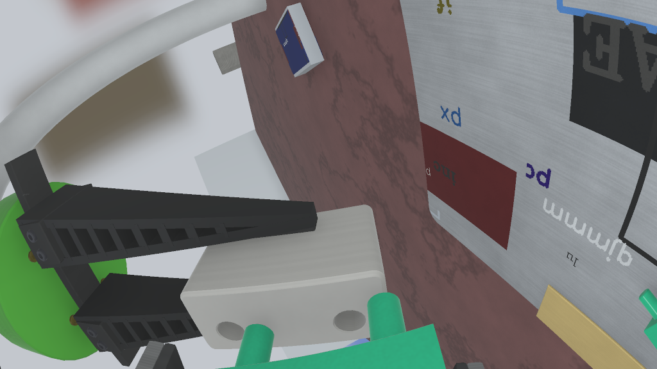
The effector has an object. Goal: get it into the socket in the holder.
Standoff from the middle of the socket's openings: 1.9 mm

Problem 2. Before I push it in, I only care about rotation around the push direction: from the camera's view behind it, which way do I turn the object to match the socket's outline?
Clockwise

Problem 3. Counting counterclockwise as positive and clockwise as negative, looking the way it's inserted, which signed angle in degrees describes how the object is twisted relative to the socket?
10°
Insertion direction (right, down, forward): [0.02, -0.40, 0.92]
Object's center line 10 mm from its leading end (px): (316, 353)
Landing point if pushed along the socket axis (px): (318, 313)
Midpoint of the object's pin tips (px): (318, 319)

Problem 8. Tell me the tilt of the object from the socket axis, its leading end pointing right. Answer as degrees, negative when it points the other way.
0

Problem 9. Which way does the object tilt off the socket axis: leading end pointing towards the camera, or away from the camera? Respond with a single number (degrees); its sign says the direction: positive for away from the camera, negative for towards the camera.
0
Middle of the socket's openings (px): (287, 328)
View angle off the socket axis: 49°

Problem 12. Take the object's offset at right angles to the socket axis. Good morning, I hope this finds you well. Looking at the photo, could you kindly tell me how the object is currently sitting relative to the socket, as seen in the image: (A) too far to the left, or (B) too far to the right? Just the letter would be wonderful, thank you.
B

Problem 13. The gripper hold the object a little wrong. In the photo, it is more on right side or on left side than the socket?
Right side

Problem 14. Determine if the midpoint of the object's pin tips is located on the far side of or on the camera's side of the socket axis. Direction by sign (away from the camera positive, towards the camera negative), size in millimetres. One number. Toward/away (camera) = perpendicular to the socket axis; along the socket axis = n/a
-6.7
